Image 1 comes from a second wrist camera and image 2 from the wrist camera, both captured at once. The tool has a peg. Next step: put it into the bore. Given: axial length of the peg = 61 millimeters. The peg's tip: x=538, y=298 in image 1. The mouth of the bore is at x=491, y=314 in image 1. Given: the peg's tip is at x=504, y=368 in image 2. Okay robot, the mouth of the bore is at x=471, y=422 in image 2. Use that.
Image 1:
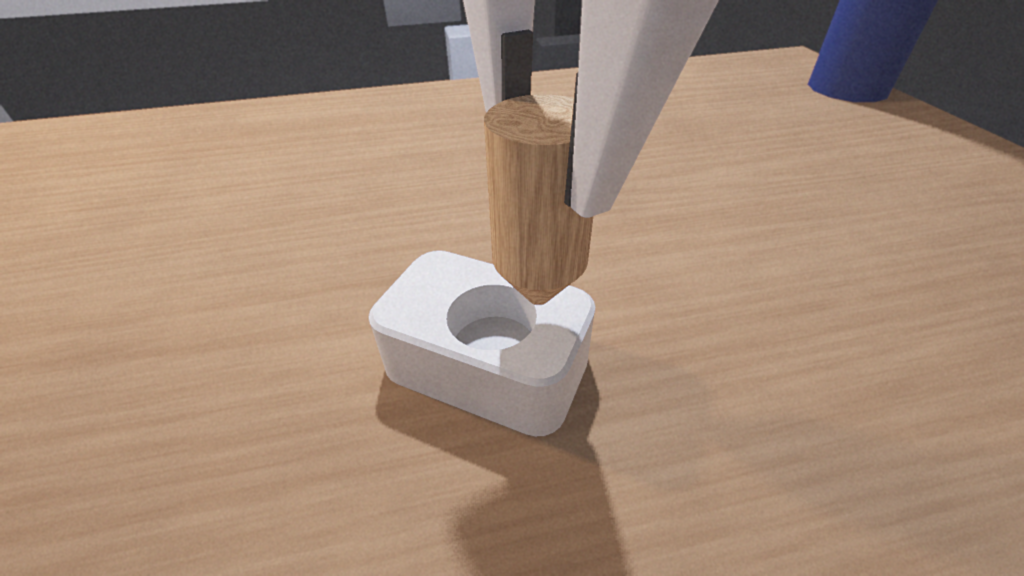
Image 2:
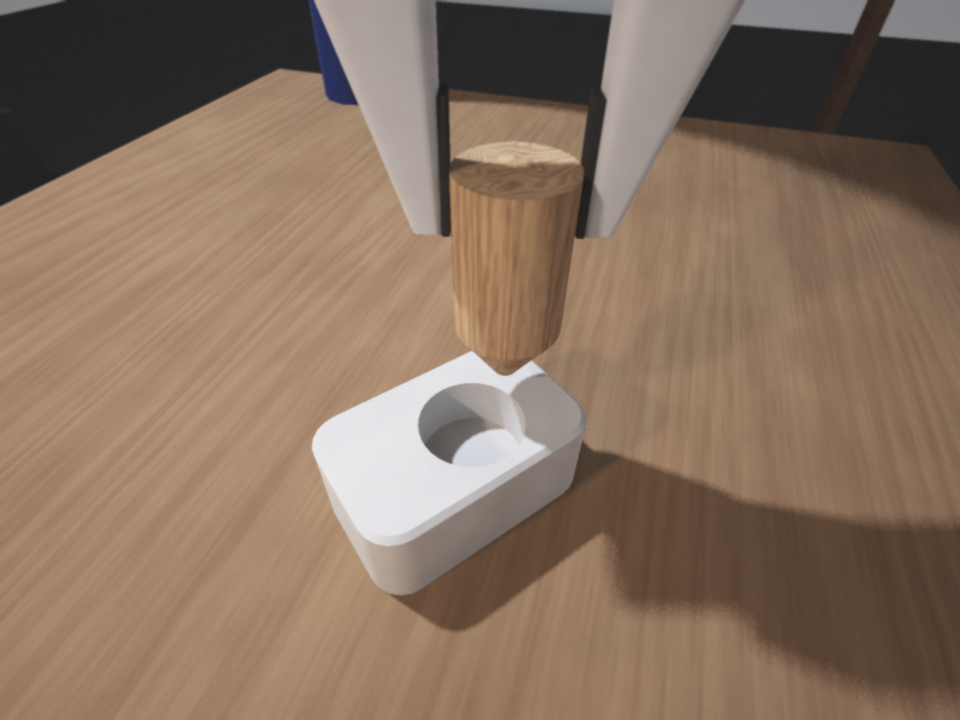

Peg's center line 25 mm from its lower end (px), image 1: x=540, y=237
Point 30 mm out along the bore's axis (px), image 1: x=486, y=246
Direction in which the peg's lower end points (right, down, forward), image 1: [0.02, 0.73, 0.68]
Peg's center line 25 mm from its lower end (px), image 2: x=508, y=300
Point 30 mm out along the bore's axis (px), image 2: x=471, y=346
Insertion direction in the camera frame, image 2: [-0.01, 0.72, 0.69]
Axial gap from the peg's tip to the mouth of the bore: 9.3 mm
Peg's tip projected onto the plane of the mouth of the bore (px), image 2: x=503, y=389
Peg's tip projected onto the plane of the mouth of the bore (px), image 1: x=538, y=317

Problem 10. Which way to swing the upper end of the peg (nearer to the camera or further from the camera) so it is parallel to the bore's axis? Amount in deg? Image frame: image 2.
0°

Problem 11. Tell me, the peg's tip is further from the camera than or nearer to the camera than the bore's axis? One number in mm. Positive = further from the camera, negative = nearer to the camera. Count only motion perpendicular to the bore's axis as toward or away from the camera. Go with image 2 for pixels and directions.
+13.3

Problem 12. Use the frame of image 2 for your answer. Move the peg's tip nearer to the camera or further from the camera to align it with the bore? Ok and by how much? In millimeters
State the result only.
13.3 mm nearer

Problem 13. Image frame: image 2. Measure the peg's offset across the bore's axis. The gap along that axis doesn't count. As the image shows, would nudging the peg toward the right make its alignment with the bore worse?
Yes

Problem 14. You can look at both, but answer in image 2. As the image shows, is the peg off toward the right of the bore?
Yes
